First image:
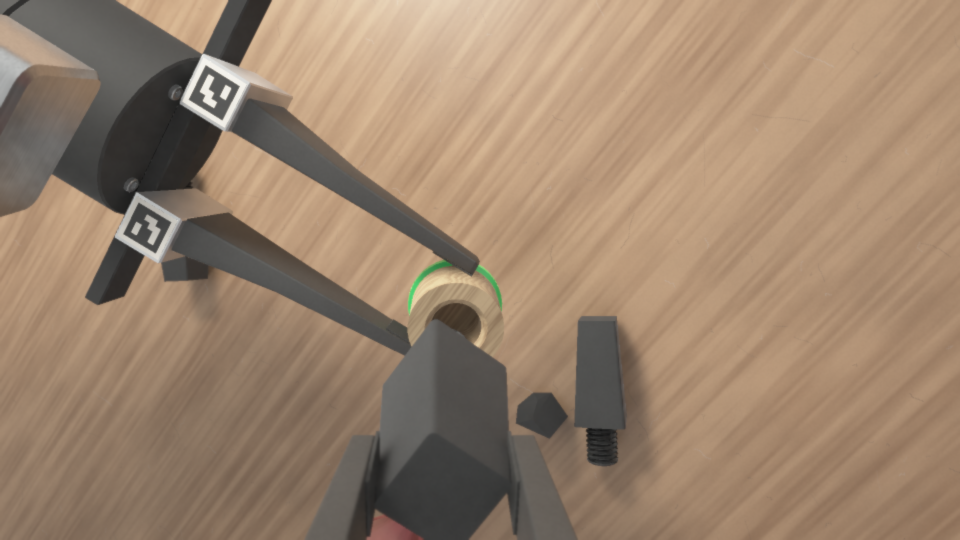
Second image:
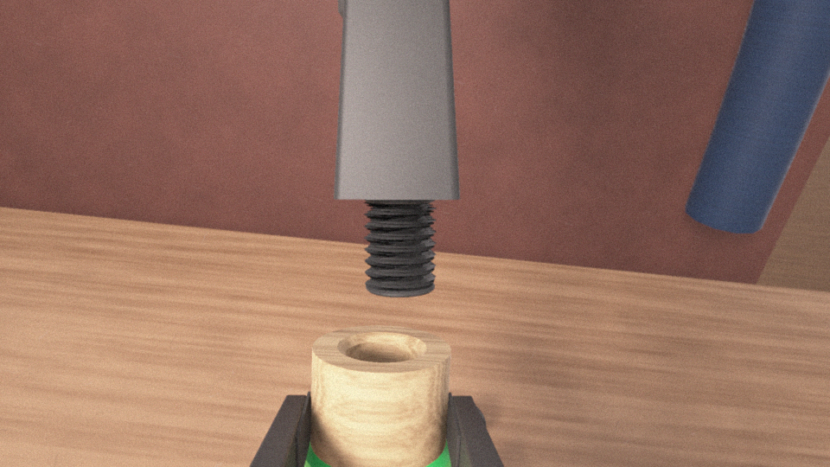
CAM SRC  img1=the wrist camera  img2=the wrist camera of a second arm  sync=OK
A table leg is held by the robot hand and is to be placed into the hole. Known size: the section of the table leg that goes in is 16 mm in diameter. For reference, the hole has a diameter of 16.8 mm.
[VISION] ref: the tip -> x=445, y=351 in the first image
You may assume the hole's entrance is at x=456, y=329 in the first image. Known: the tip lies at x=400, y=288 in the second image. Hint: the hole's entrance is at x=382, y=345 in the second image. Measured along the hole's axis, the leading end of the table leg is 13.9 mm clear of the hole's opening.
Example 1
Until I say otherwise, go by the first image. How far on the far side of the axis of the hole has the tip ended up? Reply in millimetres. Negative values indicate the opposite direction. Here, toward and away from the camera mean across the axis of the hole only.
+2.0

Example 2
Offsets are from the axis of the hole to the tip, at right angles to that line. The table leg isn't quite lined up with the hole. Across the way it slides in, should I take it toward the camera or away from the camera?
toward

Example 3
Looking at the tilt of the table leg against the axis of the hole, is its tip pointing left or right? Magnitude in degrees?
0.1° left

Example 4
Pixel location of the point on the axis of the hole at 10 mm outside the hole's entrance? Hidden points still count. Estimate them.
x=456, y=340

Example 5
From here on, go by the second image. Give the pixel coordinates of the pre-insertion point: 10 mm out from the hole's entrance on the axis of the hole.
x=383, y=303

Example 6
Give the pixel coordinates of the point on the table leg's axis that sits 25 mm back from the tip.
x=400, y=175

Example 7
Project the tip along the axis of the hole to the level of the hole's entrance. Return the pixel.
x=397, y=349

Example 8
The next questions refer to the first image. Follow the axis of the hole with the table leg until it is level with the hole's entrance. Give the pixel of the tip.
x=445, y=334

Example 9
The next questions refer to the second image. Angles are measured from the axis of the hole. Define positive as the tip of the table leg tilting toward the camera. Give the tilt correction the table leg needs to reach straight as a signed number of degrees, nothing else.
1.5

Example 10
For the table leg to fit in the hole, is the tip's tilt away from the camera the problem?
Yes
